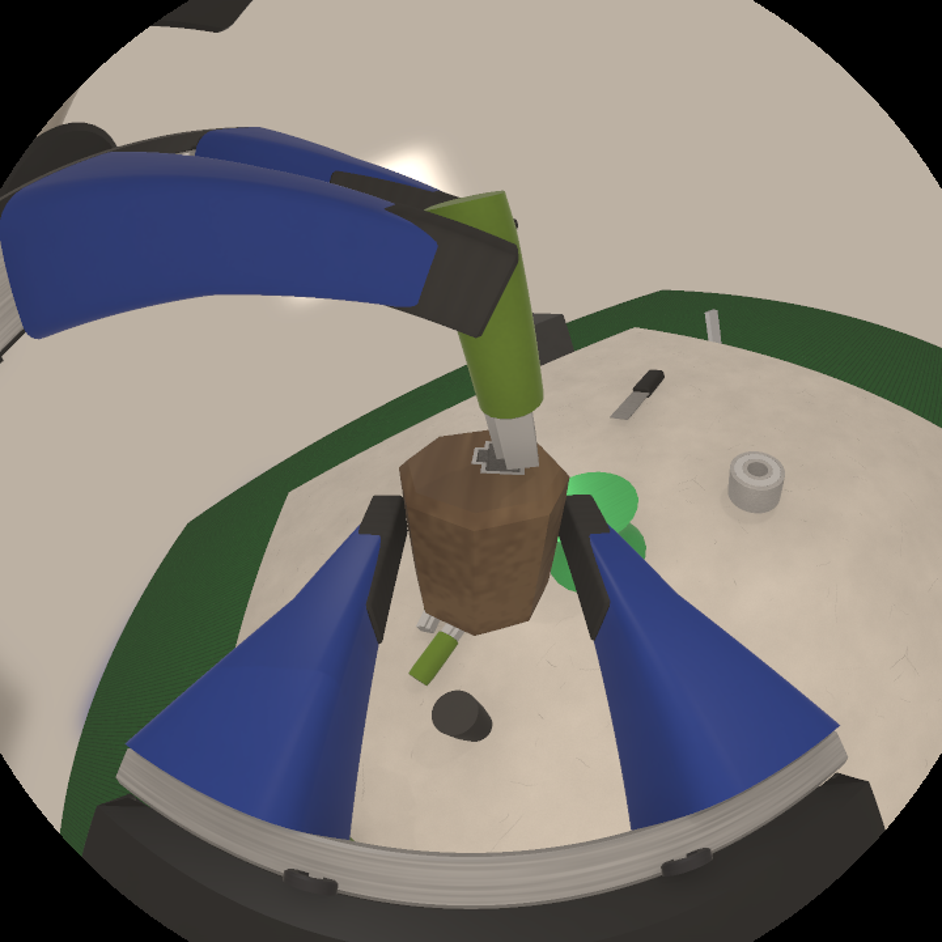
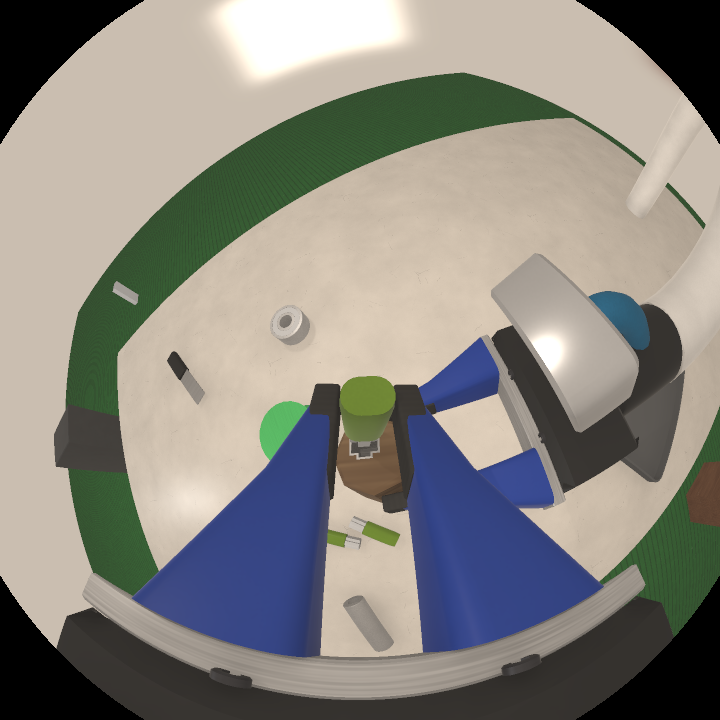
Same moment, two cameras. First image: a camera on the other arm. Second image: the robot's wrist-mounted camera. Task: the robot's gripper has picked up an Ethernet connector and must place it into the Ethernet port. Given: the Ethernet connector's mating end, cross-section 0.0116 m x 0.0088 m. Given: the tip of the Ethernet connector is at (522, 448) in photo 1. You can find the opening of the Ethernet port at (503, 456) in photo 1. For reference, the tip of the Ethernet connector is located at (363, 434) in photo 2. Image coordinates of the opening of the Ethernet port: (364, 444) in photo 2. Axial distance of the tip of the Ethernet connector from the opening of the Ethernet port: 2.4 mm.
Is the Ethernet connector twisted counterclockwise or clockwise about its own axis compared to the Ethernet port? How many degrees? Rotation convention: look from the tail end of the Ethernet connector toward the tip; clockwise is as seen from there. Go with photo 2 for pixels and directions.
1 degree counterclockwise
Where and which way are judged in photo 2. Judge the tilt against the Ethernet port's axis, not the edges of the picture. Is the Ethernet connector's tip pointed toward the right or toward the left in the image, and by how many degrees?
Toward the left, 17°
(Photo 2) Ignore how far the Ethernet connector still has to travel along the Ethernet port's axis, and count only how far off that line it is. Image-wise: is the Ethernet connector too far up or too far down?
Too far up
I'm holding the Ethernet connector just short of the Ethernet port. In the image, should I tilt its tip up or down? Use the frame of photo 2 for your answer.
Down
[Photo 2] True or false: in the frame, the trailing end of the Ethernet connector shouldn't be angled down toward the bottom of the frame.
True
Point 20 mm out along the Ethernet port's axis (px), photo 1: (506, 368)
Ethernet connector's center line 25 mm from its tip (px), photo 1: (501, 347)
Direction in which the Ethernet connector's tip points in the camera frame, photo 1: [0.24, 0.64, 0.73]
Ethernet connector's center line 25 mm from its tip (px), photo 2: (364, 420)
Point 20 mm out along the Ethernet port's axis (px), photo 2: (349, 427)
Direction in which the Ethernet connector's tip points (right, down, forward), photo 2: [-0.01, 0.48, 0.88]
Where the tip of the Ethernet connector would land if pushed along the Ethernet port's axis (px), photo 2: (364, 436)
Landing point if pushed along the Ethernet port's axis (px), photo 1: (521, 458)
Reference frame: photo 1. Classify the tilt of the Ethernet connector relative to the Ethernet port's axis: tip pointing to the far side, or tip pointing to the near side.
Far side
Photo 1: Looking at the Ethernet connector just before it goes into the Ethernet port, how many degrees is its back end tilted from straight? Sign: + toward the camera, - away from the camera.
+18°
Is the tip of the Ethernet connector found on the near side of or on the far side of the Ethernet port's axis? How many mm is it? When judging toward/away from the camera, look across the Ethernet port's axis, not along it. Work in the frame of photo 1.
0.1 mm to the near side
